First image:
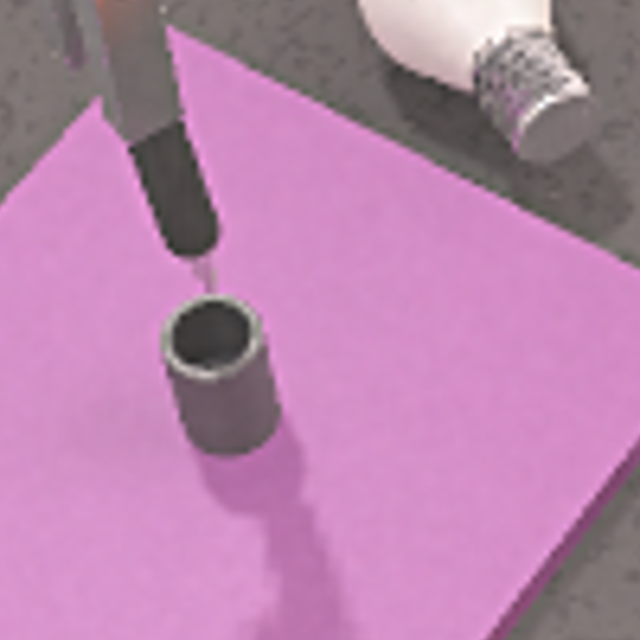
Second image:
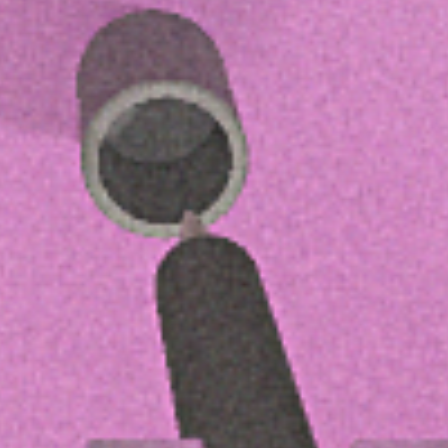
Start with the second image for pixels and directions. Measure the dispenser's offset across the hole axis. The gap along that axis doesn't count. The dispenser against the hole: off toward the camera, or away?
away

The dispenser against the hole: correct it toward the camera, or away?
toward the camera

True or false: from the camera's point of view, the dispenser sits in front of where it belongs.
False

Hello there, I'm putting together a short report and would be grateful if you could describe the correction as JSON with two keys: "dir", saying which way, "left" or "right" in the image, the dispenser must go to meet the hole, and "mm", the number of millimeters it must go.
{"dir": "left", "mm": 1}

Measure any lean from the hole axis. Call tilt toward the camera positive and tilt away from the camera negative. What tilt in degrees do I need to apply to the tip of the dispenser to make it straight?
+3°

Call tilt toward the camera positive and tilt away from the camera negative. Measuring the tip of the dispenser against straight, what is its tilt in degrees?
-3°

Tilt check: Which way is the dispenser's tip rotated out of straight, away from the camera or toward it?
The tip is rotated 3° away from the camera.
